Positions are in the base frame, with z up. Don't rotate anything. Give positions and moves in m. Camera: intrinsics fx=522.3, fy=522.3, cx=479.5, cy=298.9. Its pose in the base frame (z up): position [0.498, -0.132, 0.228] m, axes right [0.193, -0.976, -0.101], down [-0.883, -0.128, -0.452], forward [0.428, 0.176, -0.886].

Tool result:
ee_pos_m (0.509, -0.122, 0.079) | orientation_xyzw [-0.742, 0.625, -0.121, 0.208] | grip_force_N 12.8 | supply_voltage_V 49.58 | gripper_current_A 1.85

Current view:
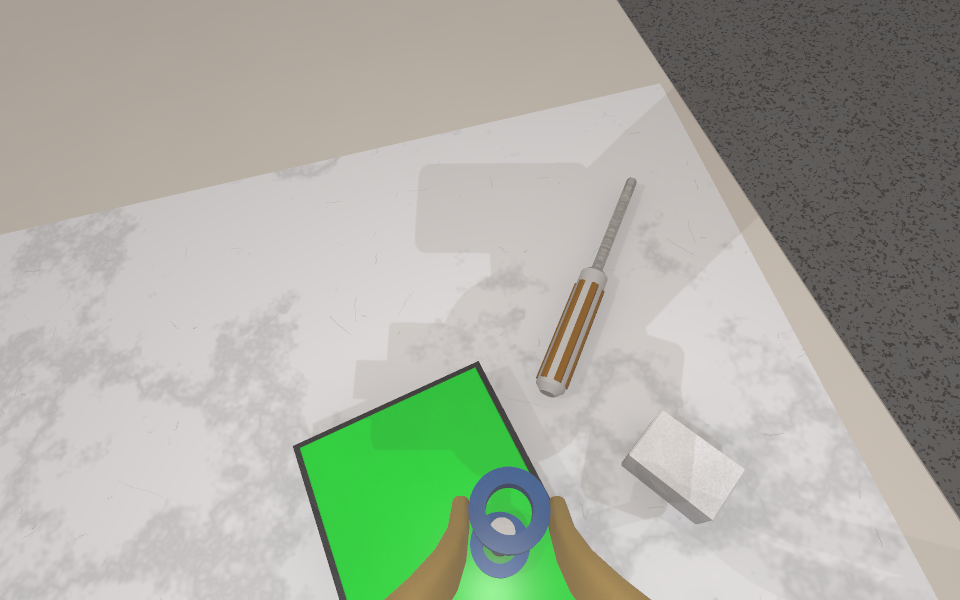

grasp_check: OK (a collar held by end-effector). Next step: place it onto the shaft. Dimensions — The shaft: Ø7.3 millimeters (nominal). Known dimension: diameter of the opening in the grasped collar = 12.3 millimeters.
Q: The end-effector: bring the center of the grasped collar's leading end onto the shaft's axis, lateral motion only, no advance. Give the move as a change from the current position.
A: (-0.004, 0.001, 0.000)
